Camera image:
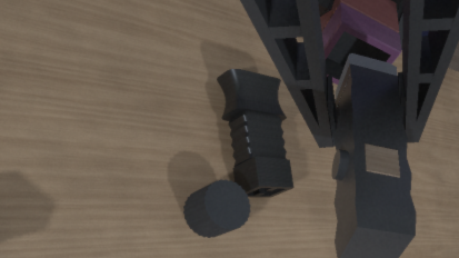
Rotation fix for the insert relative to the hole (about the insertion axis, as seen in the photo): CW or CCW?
CW
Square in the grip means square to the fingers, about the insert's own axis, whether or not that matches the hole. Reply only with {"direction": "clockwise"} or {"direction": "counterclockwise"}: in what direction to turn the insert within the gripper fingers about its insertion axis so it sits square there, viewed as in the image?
{"direction": "counterclockwise"}
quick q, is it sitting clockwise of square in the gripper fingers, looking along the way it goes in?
yes
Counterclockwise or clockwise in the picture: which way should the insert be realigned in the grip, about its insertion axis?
counterclockwise
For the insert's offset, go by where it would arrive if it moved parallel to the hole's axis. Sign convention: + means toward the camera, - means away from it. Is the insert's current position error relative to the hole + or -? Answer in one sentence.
The error is +.
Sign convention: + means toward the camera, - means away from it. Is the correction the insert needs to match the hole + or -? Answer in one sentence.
The correction is -.
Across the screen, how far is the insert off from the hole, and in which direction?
3 mm to the right
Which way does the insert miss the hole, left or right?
right
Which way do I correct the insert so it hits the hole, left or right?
left
